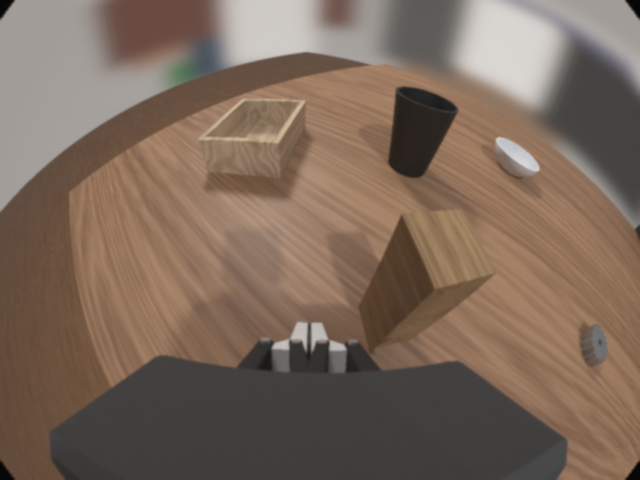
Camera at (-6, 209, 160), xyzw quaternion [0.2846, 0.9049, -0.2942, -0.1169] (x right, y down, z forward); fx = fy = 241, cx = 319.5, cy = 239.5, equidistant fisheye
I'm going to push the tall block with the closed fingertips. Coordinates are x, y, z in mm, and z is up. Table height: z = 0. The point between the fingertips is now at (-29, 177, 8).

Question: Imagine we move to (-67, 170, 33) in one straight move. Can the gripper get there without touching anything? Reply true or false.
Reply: false

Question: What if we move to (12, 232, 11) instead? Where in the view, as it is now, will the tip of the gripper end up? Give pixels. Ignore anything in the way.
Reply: (306, 439)
